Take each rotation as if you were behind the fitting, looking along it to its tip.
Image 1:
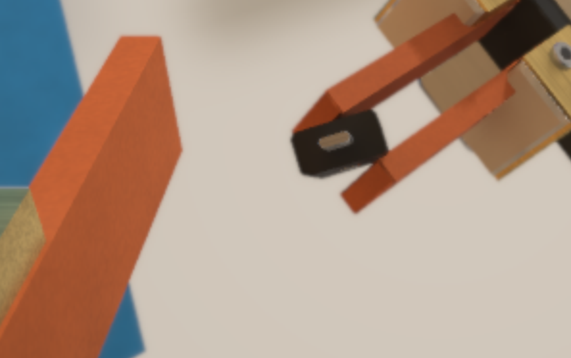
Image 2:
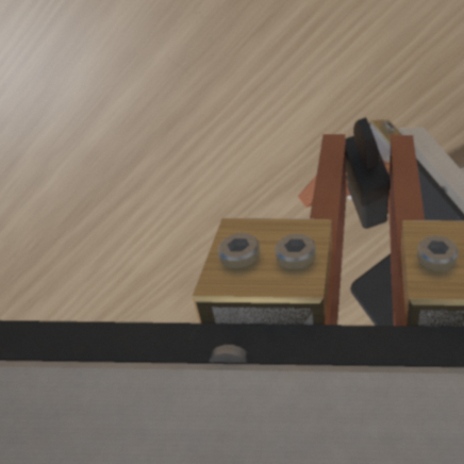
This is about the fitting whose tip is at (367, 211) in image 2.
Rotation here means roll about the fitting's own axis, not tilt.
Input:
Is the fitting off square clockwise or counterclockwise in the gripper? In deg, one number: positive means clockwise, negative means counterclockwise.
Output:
-20
